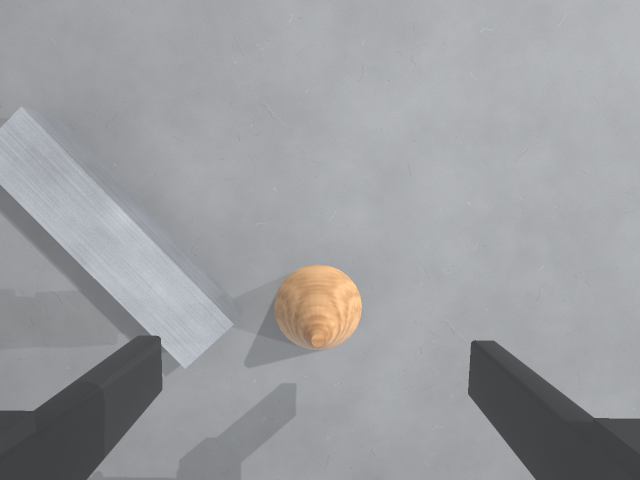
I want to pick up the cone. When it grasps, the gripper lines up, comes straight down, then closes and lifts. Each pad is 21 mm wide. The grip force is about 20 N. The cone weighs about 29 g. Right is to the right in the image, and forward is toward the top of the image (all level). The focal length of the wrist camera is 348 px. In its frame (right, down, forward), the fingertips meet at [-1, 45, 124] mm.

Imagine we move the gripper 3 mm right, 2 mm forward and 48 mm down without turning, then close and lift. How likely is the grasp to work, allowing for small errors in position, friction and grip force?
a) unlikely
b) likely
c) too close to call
c

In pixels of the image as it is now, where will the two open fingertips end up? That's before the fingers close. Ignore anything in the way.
[212, 314] and [432, 317]

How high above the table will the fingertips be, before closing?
49 mm

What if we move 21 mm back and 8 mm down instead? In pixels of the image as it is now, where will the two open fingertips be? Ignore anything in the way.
[173, 408] and [457, 411]

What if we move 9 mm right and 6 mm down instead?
[194, 356] and [485, 360]

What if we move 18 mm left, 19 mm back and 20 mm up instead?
[76, 455] and [436, 459]

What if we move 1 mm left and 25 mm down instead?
[187, 336] and [441, 340]
